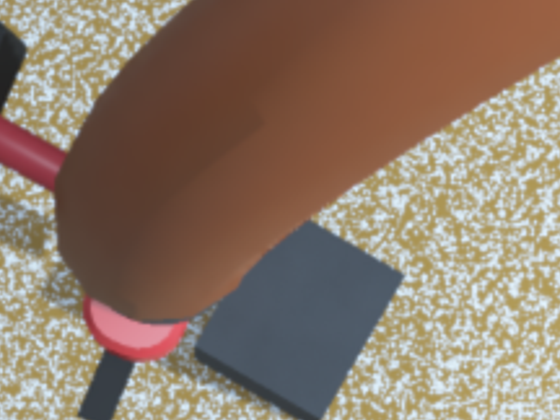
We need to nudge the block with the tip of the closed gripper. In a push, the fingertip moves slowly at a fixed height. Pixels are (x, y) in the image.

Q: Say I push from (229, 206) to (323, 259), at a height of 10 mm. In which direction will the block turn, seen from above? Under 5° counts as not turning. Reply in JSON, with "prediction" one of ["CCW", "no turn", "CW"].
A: {"prediction": "CW"}
